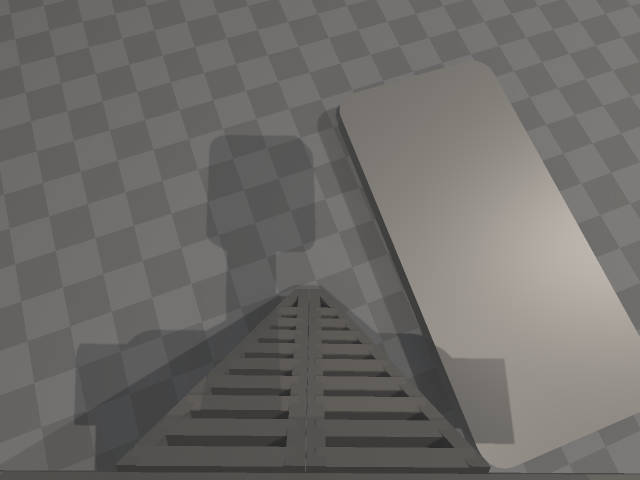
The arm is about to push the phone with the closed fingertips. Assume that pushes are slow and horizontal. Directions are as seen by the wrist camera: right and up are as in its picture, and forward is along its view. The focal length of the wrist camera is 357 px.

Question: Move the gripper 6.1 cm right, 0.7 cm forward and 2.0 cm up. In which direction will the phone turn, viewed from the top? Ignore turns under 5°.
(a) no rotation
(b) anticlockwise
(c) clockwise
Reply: a

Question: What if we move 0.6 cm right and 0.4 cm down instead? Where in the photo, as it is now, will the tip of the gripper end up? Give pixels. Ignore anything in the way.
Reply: (327, 307)
